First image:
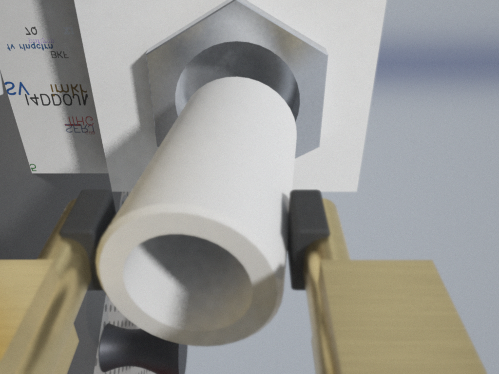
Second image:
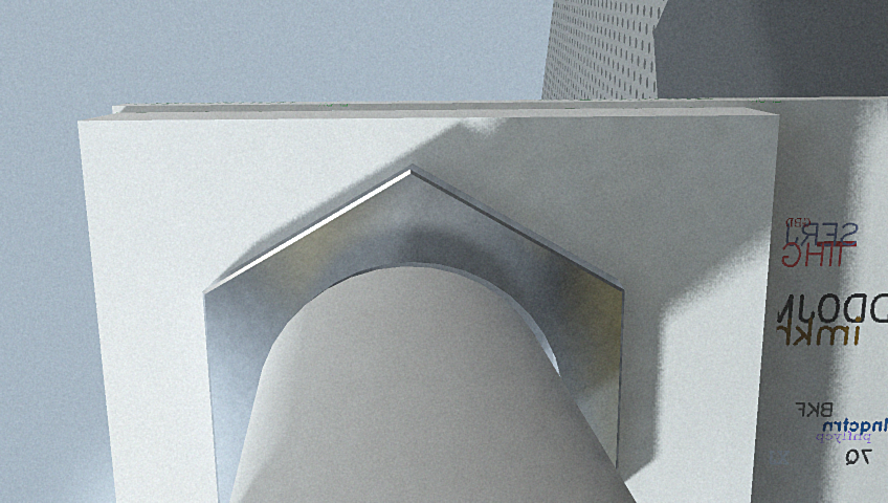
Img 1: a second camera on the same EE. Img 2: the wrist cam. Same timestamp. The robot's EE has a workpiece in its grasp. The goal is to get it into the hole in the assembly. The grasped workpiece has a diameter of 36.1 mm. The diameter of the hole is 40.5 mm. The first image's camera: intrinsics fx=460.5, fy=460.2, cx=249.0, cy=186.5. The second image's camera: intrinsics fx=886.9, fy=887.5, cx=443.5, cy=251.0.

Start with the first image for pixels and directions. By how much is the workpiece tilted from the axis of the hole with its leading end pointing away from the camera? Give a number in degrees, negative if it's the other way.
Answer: 1
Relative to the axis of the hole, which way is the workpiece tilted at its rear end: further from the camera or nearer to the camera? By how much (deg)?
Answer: nearer, 1°
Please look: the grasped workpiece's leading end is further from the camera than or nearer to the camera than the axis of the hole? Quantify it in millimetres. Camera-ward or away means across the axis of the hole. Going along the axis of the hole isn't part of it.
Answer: further, 4.7 mm
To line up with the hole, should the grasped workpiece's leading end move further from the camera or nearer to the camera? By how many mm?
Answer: nearer, 4.7 mm
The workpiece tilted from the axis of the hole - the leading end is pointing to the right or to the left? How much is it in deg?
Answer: right, 7°
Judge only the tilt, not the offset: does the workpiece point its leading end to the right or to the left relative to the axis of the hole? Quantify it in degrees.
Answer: right, 7°
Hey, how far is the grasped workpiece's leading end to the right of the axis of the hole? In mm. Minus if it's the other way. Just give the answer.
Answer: 0.6
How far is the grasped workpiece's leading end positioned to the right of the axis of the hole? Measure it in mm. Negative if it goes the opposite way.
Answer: 0.6
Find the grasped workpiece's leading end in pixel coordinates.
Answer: (238, 133)
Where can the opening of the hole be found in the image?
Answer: (237, 103)
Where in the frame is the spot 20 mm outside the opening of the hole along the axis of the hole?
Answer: (236, 131)
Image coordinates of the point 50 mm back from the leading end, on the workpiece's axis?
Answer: (205, 232)
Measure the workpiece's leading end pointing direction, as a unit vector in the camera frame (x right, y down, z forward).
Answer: [0.12, -0.53, 0.84]
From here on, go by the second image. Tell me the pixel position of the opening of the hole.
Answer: (414, 406)
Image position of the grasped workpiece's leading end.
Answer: (406, 409)
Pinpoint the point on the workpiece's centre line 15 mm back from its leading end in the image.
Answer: (415, 468)
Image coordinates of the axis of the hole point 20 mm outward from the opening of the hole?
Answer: (405, 475)
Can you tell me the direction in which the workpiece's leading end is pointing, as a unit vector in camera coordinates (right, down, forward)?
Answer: [-0.11, -0.25, 0.96]
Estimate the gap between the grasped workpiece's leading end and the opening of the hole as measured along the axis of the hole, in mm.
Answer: 12.0 mm
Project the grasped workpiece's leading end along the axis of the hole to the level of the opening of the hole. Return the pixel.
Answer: (411, 373)
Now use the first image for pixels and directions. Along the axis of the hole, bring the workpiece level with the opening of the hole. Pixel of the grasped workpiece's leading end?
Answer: (238, 117)
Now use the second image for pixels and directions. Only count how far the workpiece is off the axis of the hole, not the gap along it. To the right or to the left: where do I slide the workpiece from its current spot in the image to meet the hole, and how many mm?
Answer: To the right, 1.0 mm
